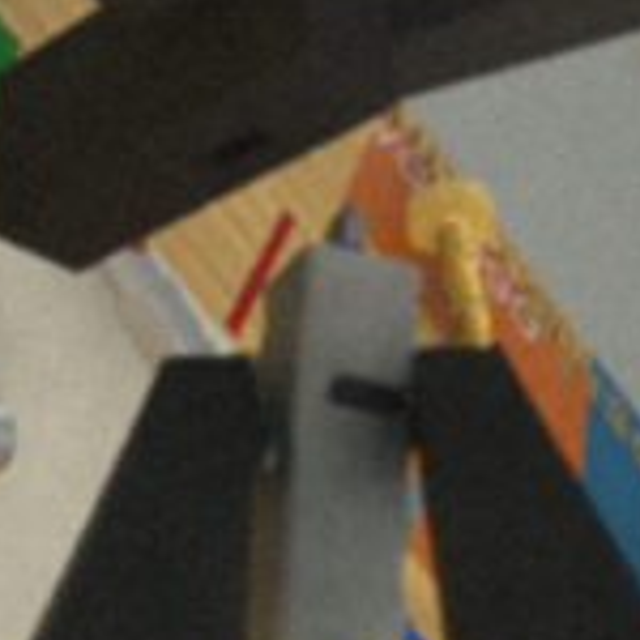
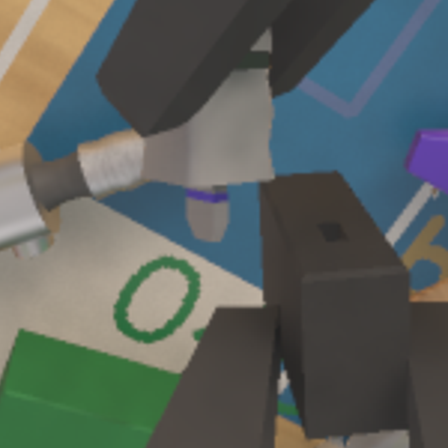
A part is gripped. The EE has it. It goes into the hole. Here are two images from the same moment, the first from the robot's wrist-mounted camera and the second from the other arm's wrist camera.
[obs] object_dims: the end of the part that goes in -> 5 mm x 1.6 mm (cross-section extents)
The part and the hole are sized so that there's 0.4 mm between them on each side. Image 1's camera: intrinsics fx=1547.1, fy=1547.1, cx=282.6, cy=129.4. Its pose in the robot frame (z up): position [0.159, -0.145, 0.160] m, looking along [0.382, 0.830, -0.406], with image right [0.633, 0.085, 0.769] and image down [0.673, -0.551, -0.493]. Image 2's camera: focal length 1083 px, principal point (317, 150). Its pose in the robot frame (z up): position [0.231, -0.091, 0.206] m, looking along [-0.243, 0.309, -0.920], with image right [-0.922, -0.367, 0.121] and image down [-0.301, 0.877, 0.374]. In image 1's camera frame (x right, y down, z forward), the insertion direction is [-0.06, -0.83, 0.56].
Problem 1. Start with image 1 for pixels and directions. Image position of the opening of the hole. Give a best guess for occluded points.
(236, 149)
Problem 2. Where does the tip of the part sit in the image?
(344, 212)
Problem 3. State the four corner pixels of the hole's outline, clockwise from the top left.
(197, 158), (255, 127), (276, 139), (218, 170)
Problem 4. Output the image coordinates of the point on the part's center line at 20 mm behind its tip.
(327, 458)
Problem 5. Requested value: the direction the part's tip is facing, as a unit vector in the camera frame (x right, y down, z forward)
[0.08, -0.86, 0.51]
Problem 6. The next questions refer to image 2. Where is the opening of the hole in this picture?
(332, 231)
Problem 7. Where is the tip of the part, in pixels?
(207, 239)
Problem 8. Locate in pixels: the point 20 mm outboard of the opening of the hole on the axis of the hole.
(327, 29)
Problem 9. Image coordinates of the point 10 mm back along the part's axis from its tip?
(205, 136)
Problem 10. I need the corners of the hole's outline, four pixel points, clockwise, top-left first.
(316, 223), (338, 221), (349, 240), (326, 242)
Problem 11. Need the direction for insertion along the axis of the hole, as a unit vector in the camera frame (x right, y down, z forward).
[0.03, 0.97, 0.25]
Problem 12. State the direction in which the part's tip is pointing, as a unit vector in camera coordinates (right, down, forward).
[0.01, 0.99, 0.10]
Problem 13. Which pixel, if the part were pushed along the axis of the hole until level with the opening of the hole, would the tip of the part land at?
(208, 242)
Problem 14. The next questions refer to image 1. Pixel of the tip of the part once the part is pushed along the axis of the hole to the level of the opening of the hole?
(344, 208)
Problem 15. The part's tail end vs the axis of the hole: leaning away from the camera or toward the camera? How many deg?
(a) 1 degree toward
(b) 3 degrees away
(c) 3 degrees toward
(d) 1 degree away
b
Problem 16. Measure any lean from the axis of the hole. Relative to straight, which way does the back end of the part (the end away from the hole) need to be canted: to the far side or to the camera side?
Camera side
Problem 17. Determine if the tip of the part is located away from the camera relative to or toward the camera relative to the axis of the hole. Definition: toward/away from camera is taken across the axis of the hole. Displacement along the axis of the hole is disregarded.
away
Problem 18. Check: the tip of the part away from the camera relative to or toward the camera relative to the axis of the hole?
away
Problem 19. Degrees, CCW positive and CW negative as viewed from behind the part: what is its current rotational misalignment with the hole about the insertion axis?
27°
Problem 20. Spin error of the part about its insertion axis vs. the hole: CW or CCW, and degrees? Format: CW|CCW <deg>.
CCW 27
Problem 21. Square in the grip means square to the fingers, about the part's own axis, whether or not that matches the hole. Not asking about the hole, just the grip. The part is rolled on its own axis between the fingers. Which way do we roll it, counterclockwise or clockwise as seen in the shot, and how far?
Counterclockwise, 24°
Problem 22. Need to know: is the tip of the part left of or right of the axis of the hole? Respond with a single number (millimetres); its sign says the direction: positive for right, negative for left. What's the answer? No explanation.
7.8
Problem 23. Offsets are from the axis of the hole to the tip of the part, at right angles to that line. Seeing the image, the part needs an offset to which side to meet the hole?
The left
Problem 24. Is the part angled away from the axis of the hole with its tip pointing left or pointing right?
right
